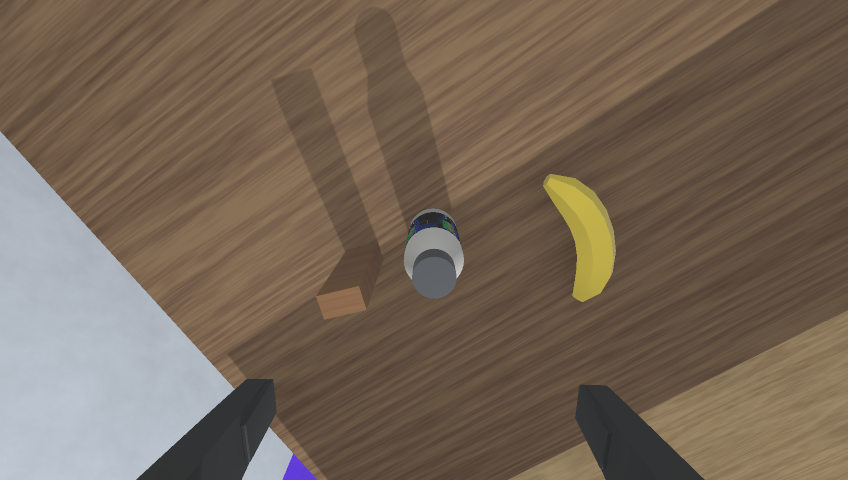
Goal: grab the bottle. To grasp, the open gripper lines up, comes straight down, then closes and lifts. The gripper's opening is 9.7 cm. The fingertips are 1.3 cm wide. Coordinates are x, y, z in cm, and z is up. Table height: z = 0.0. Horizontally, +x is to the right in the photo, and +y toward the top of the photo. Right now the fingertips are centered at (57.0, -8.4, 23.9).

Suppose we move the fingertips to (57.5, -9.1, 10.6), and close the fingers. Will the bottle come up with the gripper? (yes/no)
yes
